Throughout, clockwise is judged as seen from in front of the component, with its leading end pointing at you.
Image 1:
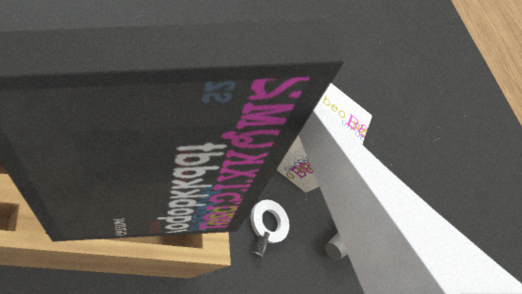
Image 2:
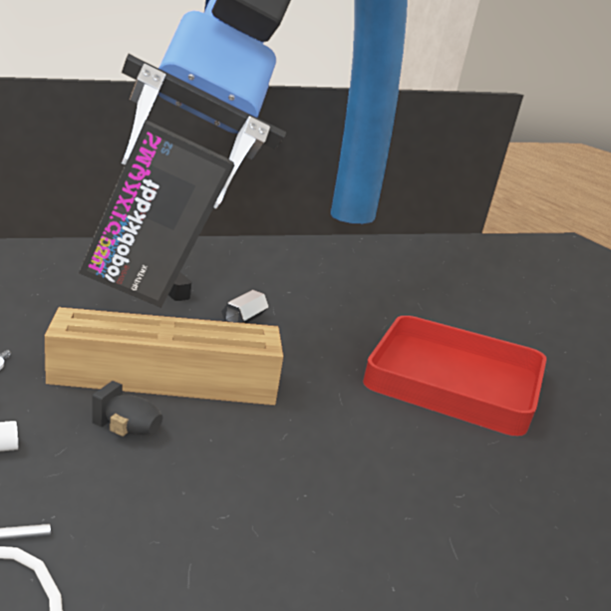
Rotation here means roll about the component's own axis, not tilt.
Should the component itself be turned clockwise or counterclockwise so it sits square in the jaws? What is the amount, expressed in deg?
counterclockwise, 3 degrees
